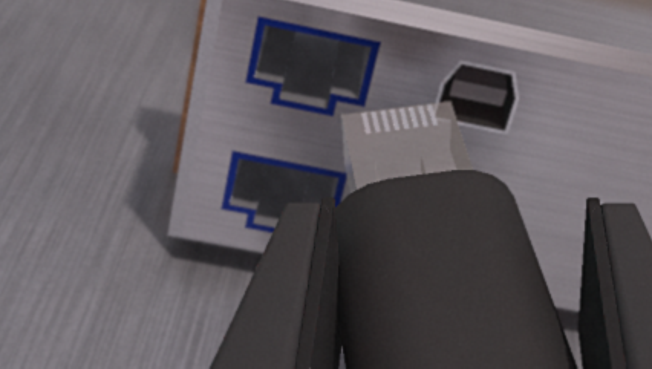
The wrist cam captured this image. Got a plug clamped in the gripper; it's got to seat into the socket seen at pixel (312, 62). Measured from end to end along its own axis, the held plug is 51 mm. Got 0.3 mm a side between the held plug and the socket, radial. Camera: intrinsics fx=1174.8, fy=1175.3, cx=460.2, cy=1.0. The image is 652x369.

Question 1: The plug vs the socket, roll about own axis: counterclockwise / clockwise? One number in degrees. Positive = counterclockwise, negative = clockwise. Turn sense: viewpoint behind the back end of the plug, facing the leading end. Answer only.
14
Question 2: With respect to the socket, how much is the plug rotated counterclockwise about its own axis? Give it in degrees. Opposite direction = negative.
14
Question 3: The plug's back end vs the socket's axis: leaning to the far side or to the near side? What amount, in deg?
1° to the far side
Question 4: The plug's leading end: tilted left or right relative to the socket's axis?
Left
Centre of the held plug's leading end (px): (396, 131)
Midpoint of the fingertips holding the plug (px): (460, 264)
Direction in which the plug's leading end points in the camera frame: [-0.20, -0.52, 0.83]
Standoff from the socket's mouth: 11.4 mm
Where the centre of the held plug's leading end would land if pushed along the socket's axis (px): (400, 74)
